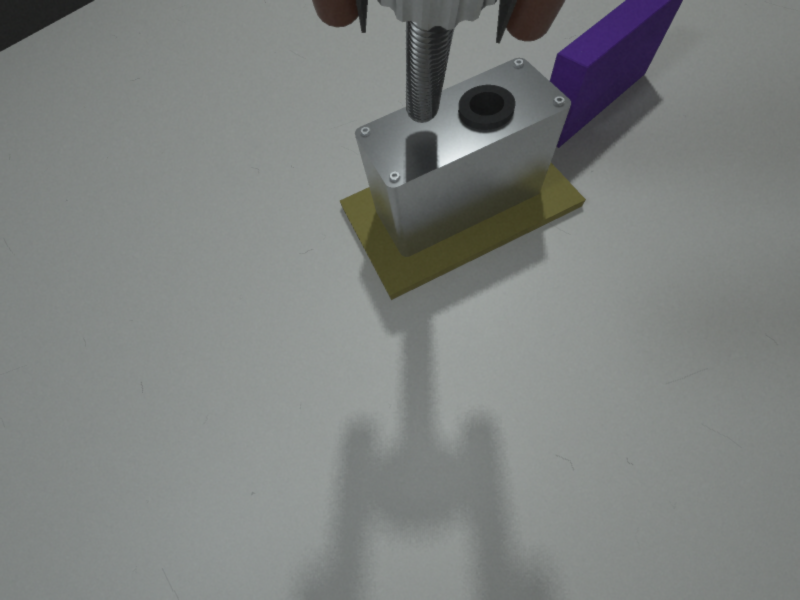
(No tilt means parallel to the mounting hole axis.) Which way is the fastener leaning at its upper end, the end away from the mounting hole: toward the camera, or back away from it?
Toward the camera
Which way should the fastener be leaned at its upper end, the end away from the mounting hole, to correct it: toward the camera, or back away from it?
Back away from it
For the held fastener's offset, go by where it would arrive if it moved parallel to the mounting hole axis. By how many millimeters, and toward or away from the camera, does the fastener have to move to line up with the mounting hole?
9.8 mm away from the camera.
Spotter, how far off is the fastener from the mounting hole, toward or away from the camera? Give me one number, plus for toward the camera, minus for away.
+9.8 mm
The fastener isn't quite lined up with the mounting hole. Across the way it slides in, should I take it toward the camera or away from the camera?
away
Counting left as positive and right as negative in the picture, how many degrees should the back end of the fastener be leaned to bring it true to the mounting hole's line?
7.2°
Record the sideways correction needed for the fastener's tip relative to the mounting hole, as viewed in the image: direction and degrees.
Right, 7.2°
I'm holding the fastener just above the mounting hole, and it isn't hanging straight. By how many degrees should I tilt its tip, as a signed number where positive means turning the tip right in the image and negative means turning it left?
7.2°
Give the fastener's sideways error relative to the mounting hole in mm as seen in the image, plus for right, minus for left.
-30.7 mm
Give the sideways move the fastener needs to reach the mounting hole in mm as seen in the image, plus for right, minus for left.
+30.7 mm
